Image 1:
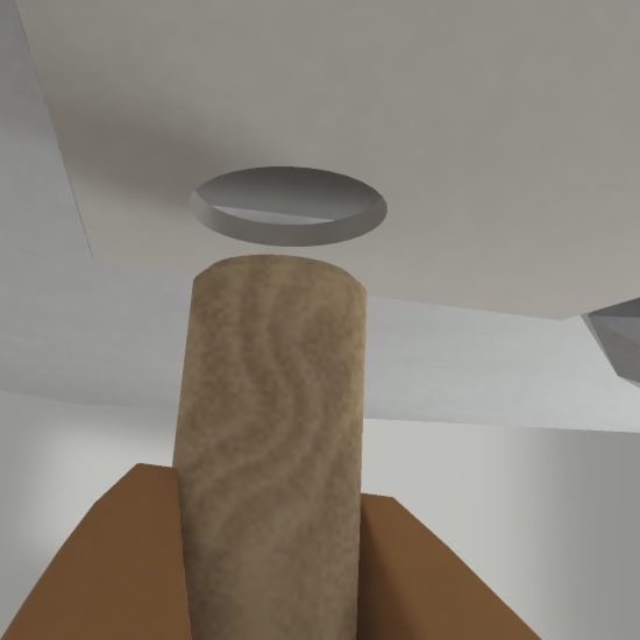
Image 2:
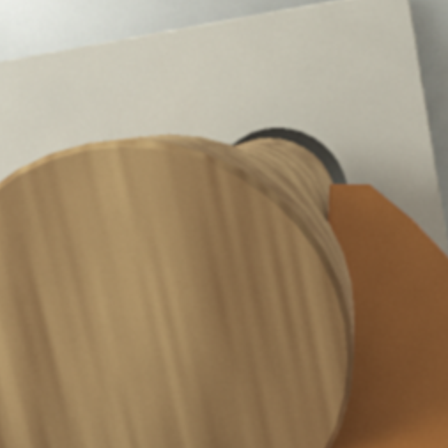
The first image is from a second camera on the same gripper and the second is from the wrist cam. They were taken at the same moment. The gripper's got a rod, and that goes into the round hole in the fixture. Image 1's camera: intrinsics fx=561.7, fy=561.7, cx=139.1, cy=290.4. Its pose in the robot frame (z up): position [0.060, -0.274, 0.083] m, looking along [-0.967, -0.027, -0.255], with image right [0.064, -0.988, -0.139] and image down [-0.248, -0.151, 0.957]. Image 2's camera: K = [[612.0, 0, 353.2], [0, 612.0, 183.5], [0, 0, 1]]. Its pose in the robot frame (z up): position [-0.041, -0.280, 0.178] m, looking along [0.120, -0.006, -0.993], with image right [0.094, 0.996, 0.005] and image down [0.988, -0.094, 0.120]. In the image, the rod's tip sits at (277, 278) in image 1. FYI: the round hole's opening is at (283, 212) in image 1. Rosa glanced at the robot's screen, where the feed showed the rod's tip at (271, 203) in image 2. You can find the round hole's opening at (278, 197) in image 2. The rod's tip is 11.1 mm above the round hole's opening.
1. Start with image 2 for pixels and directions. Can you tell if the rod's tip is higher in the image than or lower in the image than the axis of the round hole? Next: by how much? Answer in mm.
0 mm

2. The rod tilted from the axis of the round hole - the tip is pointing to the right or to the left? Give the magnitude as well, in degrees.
0°

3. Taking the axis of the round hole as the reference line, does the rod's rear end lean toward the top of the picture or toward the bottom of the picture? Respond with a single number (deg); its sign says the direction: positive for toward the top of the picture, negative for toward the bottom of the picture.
0
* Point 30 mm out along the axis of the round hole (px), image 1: (268, 399)
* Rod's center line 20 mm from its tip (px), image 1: (268, 407)
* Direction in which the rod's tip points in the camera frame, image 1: [0.13, -0.96, 0.25]
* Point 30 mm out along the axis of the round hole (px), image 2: (258, 222)
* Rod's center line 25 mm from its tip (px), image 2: (251, 226)
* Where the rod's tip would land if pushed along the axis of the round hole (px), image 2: (278, 195)
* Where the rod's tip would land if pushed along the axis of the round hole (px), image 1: (282, 213)

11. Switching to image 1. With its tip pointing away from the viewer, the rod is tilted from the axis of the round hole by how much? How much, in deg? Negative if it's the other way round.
0
